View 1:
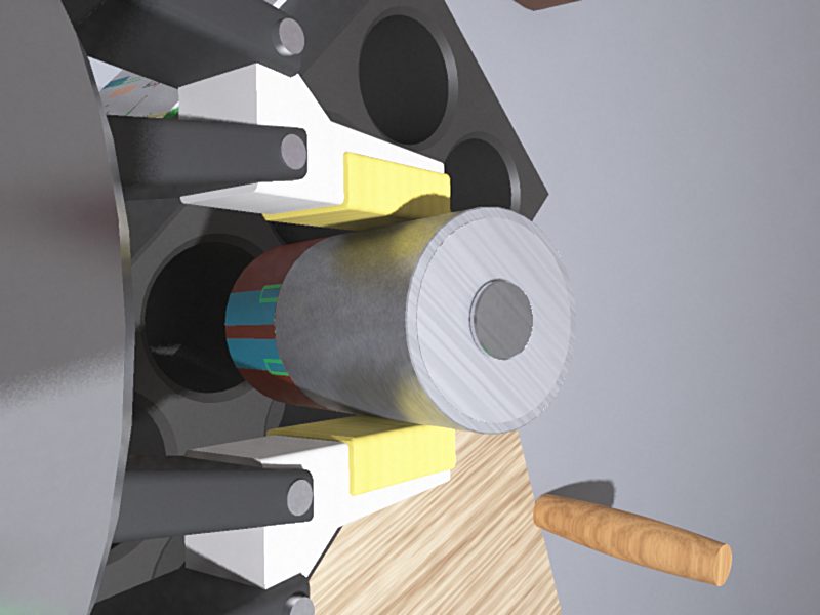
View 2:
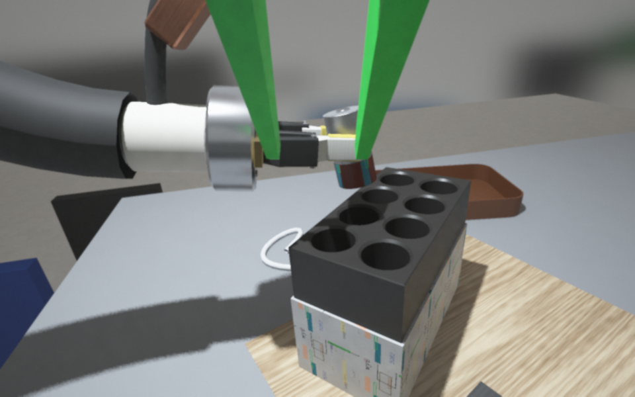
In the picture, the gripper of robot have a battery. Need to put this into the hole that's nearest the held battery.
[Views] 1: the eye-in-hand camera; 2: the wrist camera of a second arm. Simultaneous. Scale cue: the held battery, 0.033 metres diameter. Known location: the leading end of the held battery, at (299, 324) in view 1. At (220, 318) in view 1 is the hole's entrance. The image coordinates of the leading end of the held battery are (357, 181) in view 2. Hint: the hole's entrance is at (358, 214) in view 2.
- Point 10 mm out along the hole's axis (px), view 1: (244, 322)
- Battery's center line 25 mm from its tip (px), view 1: (365, 322)
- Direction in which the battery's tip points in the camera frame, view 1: [-0.58, 0.03, 0.81]
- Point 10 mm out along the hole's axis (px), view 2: (358, 204)
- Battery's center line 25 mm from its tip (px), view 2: (351, 153)
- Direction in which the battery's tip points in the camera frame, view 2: [0.23, 0.90, 0.36]
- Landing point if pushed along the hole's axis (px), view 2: (358, 213)
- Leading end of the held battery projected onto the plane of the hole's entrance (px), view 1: (219, 312)
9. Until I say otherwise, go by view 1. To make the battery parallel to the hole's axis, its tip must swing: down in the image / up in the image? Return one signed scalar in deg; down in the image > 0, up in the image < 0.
-4
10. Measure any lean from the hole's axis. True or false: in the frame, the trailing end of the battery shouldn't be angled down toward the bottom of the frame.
False
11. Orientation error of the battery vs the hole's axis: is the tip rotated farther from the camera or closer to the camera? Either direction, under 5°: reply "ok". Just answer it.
Farther
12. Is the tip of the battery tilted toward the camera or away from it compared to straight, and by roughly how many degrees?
Away from the camera, 10°
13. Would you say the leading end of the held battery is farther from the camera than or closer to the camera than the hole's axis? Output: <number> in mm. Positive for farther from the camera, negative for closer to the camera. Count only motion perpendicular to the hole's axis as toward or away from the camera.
-0.6
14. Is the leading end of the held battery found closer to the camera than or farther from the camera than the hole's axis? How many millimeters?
0.6 mm closer
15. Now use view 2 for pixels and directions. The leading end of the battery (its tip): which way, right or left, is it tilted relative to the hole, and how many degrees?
Right, 10°
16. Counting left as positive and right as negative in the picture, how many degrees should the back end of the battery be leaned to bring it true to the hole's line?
-10°
